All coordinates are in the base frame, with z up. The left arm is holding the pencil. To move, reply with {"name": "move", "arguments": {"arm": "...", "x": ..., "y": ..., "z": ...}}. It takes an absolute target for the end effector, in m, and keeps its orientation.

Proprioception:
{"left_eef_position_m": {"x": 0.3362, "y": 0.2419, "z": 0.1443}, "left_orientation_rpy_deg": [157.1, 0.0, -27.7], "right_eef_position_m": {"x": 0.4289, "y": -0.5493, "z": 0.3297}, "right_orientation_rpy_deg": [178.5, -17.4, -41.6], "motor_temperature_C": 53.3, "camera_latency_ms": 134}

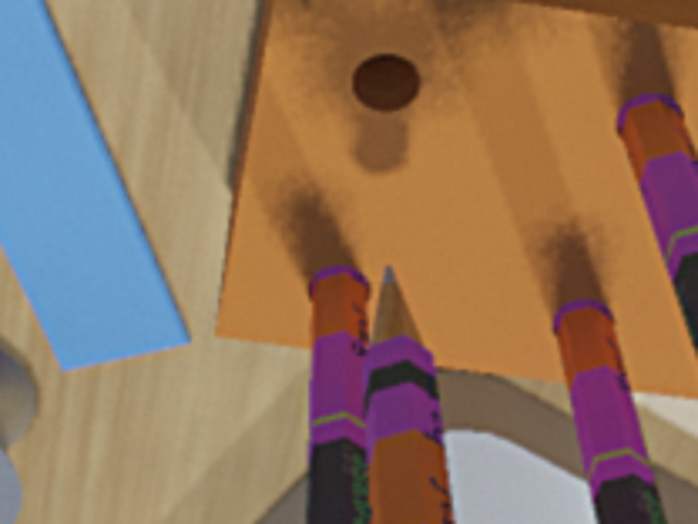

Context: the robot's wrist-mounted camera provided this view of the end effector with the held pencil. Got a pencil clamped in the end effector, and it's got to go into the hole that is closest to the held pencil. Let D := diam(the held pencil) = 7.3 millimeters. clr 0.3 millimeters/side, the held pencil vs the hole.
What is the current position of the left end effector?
{"x": 0.3362, "y": 0.2419, "z": 0.1443}

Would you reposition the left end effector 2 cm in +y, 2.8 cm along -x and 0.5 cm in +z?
{"name": "move", "arguments": {"arm": "left", "x": 0.3082, "y": 0.2619, "z": 0.1493}}
